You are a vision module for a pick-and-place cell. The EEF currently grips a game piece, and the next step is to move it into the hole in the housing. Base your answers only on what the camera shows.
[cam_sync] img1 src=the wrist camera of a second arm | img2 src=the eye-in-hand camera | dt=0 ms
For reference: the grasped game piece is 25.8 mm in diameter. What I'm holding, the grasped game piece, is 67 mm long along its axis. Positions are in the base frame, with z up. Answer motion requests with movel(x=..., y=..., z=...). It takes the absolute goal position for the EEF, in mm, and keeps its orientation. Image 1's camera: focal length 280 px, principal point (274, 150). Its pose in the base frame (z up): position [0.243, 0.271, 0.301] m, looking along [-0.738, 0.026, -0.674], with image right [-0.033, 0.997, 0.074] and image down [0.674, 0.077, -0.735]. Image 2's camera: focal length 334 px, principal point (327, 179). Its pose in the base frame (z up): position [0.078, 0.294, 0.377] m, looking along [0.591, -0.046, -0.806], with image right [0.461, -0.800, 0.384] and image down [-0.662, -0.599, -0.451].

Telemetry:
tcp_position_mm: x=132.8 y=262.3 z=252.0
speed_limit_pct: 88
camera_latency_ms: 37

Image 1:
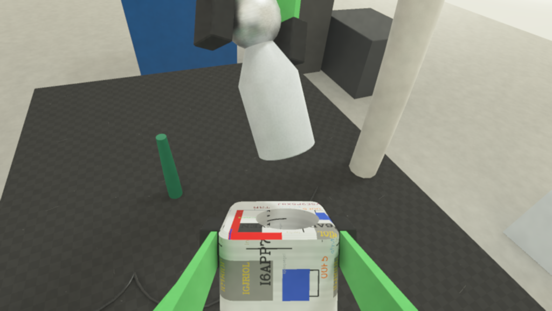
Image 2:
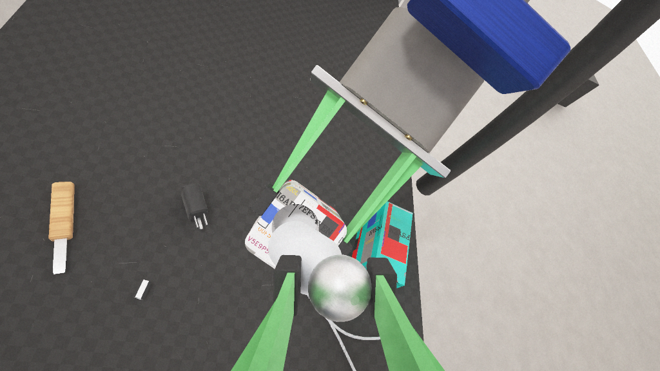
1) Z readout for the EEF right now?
252.0 mm
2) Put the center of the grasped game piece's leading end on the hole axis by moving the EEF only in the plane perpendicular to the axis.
movel(x=134.9, y=262.6, z=253.6)
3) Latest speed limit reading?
88%
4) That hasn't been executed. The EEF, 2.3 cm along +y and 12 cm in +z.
movel(x=132.8, y=285.3, z=372.0)
